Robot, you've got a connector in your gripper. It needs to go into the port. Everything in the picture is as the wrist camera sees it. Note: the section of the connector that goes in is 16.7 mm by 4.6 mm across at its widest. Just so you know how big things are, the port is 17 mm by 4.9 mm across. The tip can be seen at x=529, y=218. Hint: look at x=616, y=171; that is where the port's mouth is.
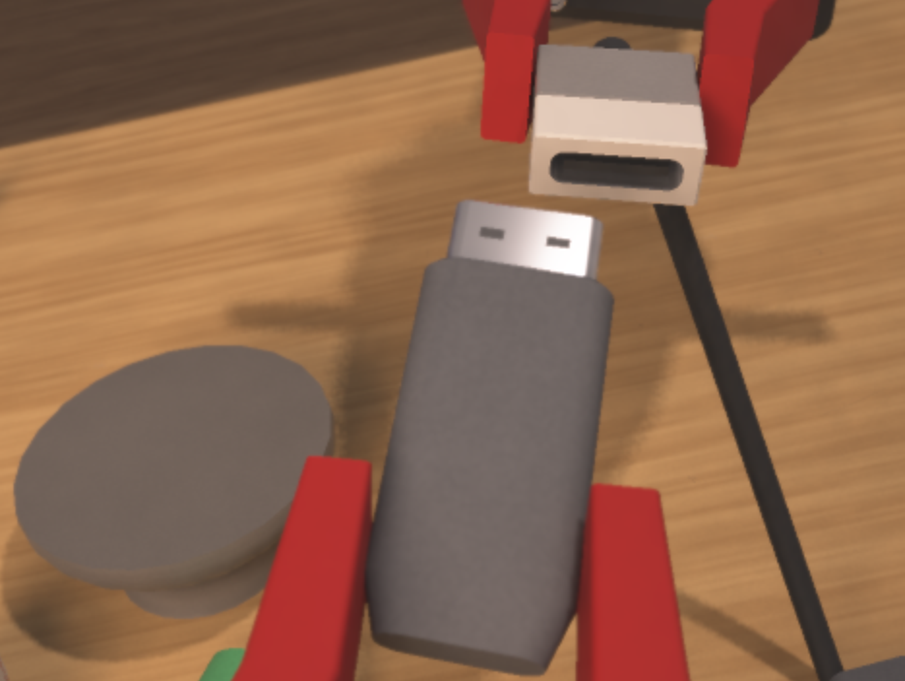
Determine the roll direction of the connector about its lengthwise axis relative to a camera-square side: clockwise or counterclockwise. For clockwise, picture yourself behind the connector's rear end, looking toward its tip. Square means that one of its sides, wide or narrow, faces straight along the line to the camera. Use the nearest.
Counterclockwise

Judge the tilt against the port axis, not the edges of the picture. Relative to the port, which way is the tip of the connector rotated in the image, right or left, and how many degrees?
Right, 7 degrees

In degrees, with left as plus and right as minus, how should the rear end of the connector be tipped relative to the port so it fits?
-7°

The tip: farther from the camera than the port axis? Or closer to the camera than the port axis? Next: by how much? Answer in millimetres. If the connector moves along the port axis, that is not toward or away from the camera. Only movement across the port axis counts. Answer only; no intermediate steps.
9 mm closer

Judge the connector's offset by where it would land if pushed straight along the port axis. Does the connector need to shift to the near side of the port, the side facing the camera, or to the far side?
far

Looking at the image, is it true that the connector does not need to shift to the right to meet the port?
No

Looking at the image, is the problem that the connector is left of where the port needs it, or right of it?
It's left of it.

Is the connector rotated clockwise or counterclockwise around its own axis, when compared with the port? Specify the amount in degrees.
0 degrees

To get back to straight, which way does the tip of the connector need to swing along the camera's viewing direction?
Away from the camera

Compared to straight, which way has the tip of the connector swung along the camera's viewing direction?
Toward the camera
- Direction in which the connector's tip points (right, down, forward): [0.20, -0.83, 0.52]
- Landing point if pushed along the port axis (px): x=534, y=112
